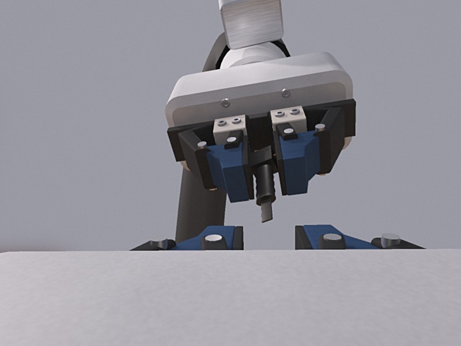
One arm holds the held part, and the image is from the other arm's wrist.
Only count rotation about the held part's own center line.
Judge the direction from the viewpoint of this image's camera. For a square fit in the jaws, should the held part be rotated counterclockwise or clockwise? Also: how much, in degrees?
Clockwise, 17°

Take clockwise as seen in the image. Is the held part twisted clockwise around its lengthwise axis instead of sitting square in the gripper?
No
